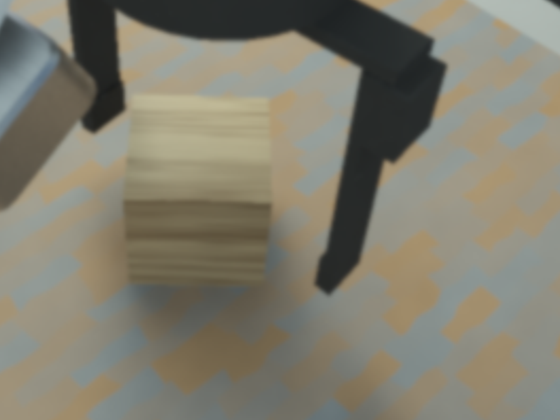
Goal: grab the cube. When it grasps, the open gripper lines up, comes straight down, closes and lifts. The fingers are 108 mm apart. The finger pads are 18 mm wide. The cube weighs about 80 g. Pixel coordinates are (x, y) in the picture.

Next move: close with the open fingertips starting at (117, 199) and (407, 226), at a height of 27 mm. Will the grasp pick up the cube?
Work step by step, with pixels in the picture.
Way in: clear.
The fingers overlap it by 24 mm from their tips.
Width at the pads: 51 mm
Once gripped, the pads press on it head-on.
Weight: about 80 g
Center of mass: (198, 191), 9 mm horizontally from the middle of where it's gripped
The pads can hold that.
Answer: Yes.
